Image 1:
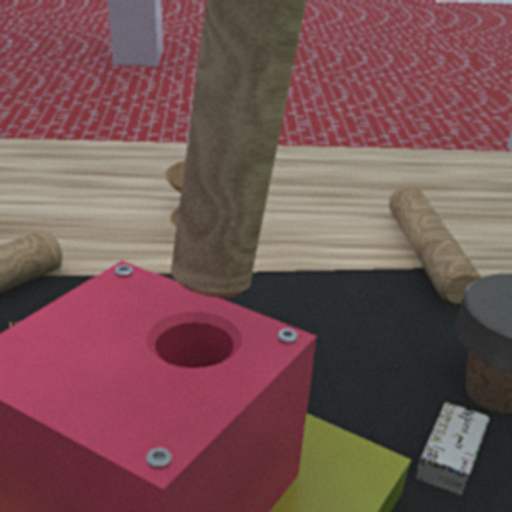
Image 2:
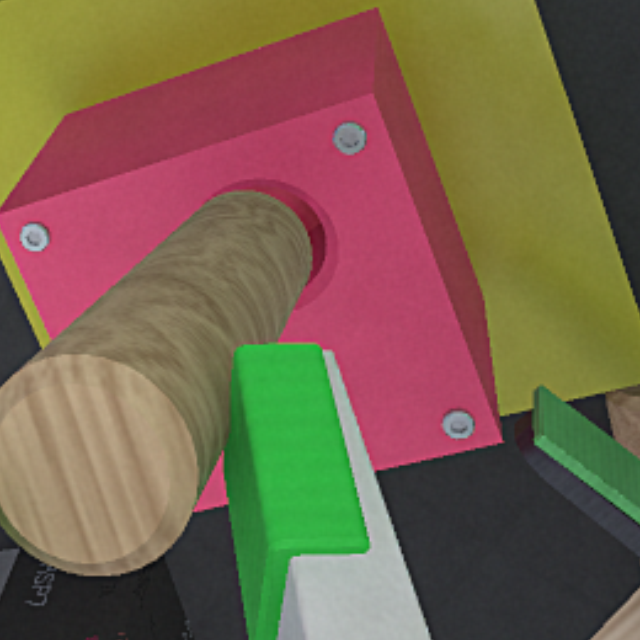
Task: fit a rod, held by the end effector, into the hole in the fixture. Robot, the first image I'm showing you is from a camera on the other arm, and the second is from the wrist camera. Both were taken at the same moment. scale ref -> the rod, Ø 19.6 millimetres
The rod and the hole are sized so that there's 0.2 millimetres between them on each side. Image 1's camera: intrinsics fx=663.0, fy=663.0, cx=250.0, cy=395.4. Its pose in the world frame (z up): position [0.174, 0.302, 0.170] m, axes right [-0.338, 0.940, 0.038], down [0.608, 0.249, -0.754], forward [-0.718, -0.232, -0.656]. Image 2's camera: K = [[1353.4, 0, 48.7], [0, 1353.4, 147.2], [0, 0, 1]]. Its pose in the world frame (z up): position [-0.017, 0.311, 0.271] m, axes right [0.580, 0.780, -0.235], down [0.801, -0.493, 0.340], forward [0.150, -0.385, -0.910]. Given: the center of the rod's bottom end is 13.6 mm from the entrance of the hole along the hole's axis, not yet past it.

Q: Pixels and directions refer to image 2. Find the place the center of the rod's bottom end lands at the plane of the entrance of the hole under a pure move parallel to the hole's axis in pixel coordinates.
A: [256, 217]

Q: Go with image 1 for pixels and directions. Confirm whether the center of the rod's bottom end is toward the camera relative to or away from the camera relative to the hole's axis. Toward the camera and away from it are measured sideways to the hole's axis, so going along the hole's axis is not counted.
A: away

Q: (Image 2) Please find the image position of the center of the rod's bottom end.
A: [247, 252]

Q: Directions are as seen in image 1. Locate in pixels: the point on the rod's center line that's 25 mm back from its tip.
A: [226, 181]

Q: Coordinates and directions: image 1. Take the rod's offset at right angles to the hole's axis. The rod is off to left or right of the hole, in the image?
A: Right

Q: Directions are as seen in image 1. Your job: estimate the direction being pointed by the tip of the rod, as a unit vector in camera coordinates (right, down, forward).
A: [-0.18, 0.84, 0.51]

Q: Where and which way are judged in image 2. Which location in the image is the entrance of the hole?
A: [262, 248]

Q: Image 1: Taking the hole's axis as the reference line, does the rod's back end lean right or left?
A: right

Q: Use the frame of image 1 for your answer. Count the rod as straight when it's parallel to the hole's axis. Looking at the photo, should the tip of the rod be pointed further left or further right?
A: It should be pointed further right.

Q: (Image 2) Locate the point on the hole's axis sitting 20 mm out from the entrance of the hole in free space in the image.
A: [250, 303]

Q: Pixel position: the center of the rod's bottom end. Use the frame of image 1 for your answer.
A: [209, 284]

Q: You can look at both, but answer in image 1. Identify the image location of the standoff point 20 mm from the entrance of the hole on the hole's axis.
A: [192, 269]

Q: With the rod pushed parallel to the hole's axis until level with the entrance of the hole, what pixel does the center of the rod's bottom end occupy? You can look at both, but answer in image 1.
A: [209, 329]

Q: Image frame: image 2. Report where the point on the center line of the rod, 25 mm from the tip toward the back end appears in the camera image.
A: [219, 289]

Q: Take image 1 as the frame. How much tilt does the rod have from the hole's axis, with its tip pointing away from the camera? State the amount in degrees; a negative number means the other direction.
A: -9.5

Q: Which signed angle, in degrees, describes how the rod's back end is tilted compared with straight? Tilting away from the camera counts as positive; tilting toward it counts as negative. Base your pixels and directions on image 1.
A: +9.5°

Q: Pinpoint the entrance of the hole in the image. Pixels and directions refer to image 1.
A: [194, 338]

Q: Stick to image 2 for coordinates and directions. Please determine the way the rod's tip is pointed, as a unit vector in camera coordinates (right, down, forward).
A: [0.29, -0.12, 0.95]

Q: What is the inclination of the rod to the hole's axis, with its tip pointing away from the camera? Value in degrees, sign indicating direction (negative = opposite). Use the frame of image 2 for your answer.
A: 12.0

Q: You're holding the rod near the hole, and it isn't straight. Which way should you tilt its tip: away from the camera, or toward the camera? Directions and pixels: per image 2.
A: toward

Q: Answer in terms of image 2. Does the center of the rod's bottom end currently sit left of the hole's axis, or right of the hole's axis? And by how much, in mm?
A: 2 mm left

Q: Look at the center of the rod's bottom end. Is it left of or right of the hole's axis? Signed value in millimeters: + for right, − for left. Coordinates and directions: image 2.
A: -2
